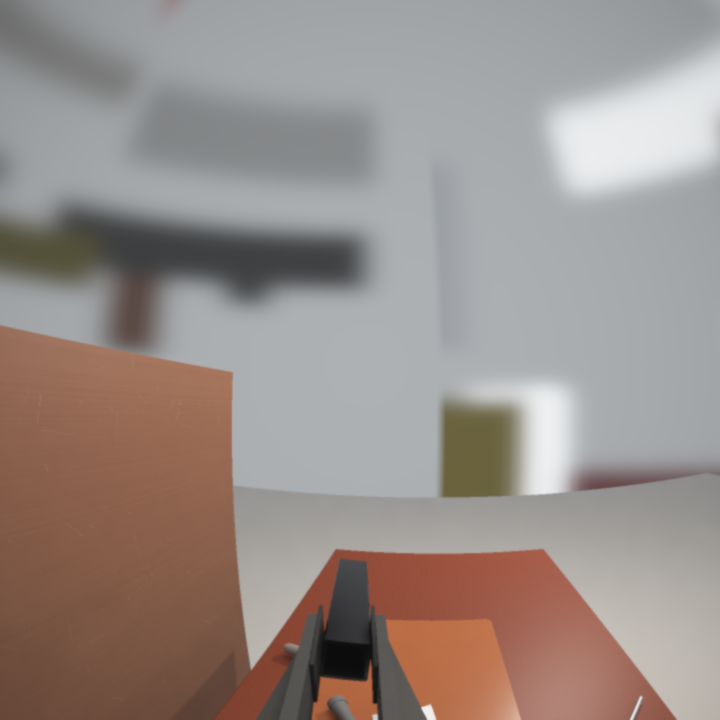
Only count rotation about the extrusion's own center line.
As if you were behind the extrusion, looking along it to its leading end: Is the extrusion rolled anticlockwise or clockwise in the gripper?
clockwise
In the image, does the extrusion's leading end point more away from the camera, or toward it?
away
